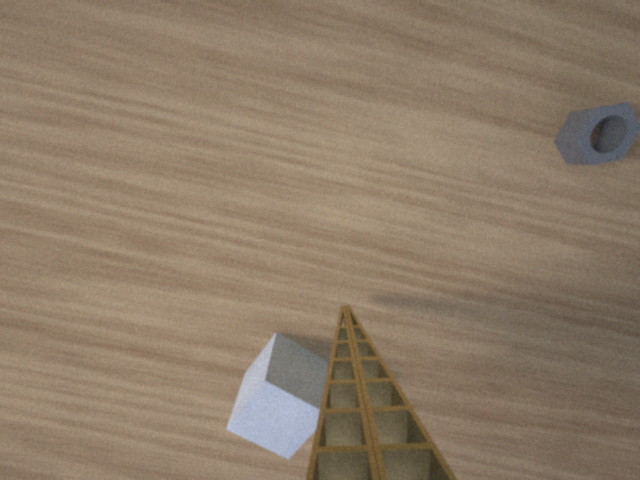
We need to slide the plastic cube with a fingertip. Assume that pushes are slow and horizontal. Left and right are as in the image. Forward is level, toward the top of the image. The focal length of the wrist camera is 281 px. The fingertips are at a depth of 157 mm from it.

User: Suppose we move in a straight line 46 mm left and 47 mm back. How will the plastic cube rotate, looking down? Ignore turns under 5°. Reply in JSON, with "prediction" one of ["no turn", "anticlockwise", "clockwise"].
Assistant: {"prediction": "anticlockwise"}

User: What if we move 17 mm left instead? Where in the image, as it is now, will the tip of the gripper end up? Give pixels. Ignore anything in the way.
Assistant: (314, 308)
